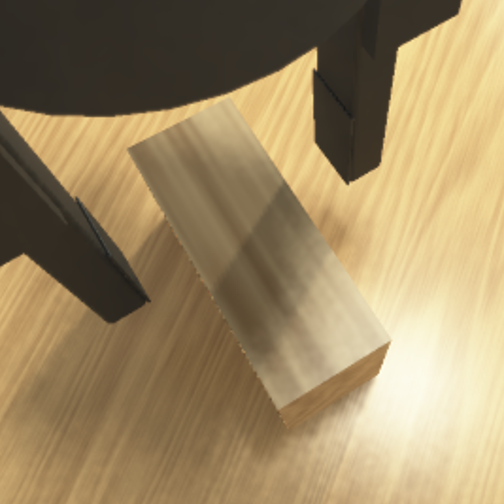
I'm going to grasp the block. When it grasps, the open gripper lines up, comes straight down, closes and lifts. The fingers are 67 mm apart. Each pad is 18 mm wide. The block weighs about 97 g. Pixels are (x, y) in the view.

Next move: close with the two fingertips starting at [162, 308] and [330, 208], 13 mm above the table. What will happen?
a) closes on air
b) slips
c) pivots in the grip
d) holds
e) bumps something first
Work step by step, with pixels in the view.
Way in: clear.
The fingers overlap it by 36 mm from their tips.
Width at the pads: 35 mm
Once gripped, the pads press on it head-on.
Weight: about 97 g
Center of mass: [260, 268], 10 mm horizontally from the middle of where it's gripped
The pads can hold that.
Answer: d
